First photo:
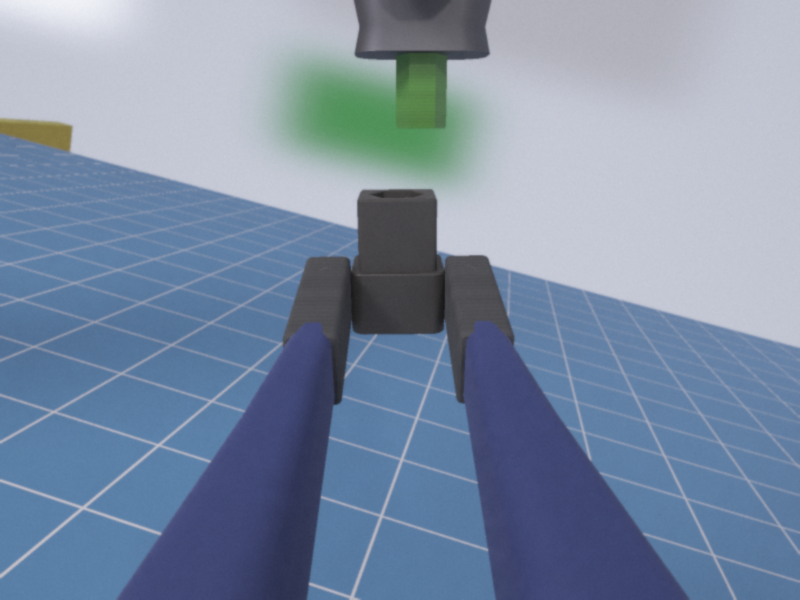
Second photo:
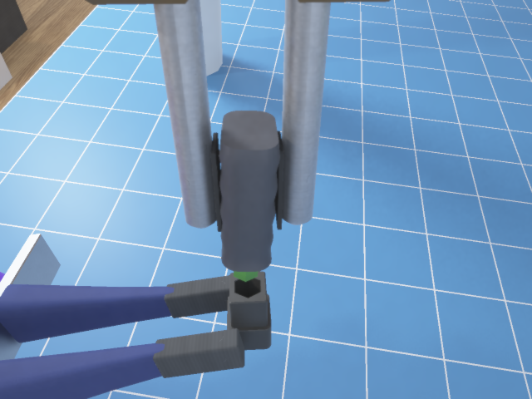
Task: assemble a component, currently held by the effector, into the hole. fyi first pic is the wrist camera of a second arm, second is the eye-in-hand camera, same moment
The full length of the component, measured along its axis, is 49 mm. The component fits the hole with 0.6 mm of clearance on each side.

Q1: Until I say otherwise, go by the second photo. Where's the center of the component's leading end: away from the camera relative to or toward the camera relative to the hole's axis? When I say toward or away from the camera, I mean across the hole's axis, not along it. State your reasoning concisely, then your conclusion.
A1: The second photo: tip at [245, 271], hole at [247, 286]
The first photo: tip at [421, 128], hole at [397, 193]
Let g be the gap along the axis, d the offset away from the second photo's camera, and s the offset to the right in the second photo
s ≈ -0.6 mm
In the second photo it looks 4.4 mm out along the axis: 0.67 g + 0.74 d = 4.4
In the first photo it looks 11.1 mm out along the axis: 0.99 g + 0.15 s = 11.1
Solving: g = 11.3 mm, d = -4.3 mm
=> toward
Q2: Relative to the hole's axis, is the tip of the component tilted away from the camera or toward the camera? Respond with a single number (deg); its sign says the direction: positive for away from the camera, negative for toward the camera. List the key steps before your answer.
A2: If it were straight, the component would be seen about 44° from end-on
It's seen about 43° from end-on
Its back end leans 44 - 43 = 1° toward the camera, so its tip points away from the camera
=> 1
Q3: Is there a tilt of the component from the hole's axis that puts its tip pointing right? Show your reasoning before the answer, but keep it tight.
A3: Tip at [245, 271]
30 mm back along its center line: [247, 193]
If it were straight, that would be at [242, 192]
The difference has a component of 5.6 px right
At about 3.74 px/mm, that's 5.6 / 3.74 = 1.5 mm
Its back end leans asin(1.5 / 30) = 3° that way, so its tip points left
=> no
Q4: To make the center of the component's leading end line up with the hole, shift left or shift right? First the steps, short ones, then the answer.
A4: Tip at [245, 271], hole at [247, 286]
Gap along the axis ≈ 11.3 mm
Pushed straight in, it lands at [246, 296]
Its miss has a component of 1.8 px left
Scale that way ≈ 3.02 px/mm
Offset = 1.8 / 3.02 = 0.6 mm
=> right
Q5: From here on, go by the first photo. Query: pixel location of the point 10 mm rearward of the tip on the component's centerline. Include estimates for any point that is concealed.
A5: [421, 66]
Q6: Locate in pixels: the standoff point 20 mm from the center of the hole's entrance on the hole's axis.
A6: [395, 75]
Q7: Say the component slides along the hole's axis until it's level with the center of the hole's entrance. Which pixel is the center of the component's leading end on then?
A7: [420, 194]
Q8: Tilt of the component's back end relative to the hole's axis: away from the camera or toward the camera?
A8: away
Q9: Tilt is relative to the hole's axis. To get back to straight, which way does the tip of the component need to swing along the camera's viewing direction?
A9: Away from the camera
